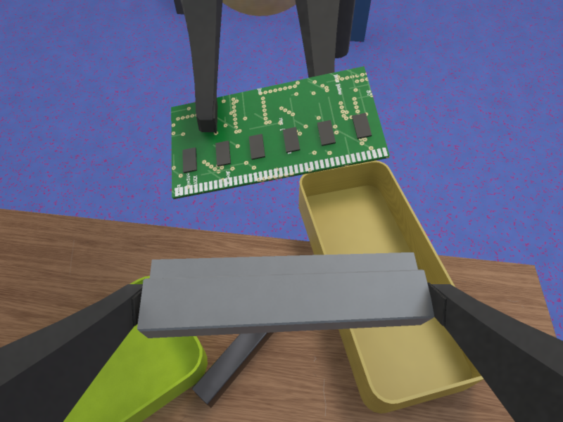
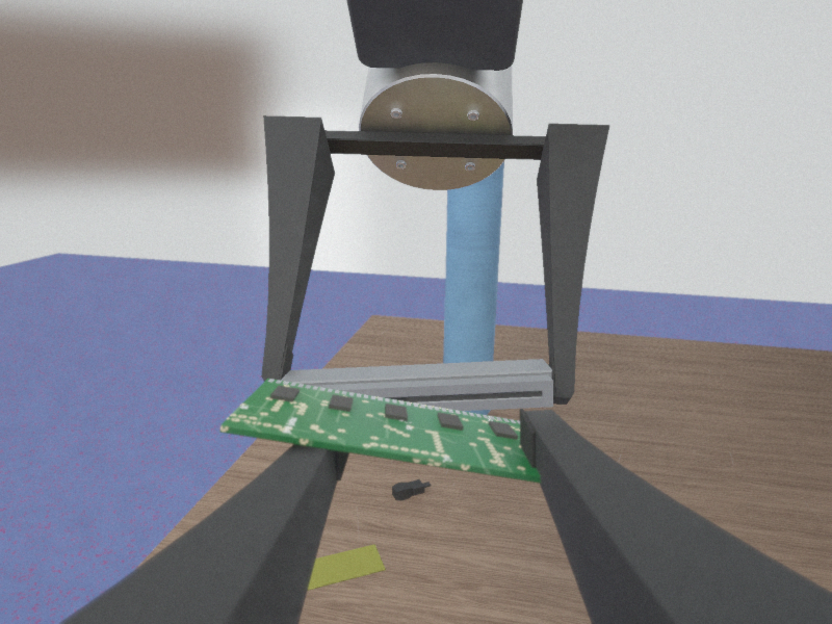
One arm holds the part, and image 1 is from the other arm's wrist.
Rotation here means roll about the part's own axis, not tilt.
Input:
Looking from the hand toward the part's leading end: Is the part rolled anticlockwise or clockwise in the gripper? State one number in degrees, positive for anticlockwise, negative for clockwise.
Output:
-13
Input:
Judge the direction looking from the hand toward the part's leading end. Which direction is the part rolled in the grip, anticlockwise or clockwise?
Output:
clockwise
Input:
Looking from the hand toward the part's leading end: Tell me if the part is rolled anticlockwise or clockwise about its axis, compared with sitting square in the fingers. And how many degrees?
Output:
clockwise, 13°
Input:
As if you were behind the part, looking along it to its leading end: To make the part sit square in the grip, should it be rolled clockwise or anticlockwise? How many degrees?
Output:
anticlockwise, 13°
